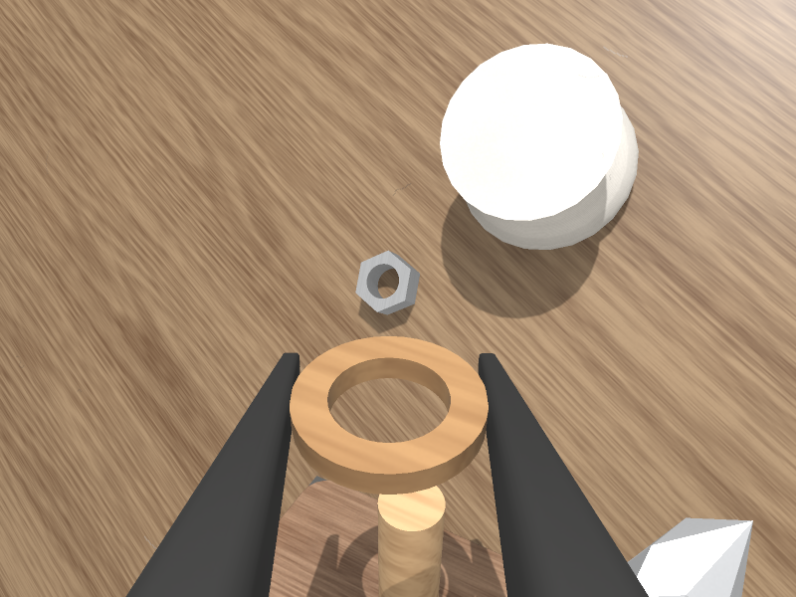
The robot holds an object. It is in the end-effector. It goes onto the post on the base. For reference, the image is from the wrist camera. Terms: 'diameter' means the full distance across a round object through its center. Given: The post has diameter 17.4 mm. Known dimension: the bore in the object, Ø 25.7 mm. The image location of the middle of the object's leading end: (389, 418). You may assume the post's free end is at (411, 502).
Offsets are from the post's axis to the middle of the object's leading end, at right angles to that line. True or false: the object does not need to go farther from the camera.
False

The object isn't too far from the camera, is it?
No, it isn't.

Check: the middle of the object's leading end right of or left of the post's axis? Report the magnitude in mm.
left, 5.6 mm

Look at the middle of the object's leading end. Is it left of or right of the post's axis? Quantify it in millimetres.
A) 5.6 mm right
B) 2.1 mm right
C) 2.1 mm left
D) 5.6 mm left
D

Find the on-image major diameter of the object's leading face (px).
194 px

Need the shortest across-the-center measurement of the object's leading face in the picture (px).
138 px

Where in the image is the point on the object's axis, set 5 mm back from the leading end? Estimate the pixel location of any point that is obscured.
(389, 400)

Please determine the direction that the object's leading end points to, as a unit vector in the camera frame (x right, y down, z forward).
[-0.01, 0.82, 0.58]

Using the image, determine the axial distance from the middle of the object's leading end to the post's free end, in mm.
40.3 mm

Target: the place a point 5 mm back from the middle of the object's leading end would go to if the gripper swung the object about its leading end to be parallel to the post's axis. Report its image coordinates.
(389, 400)

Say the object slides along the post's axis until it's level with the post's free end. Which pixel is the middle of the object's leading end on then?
(388, 536)
